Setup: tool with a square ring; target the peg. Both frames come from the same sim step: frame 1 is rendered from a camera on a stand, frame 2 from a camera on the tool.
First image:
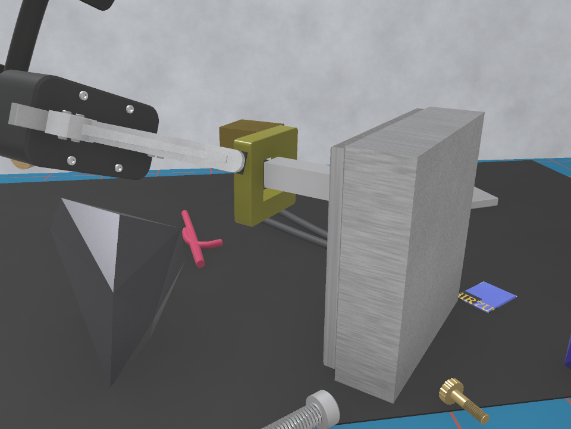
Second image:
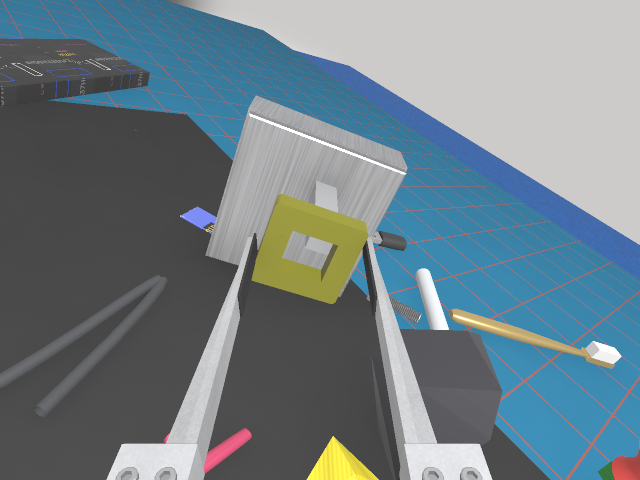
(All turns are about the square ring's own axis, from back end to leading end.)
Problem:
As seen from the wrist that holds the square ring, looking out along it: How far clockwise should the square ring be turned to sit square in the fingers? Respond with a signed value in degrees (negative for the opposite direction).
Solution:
-21
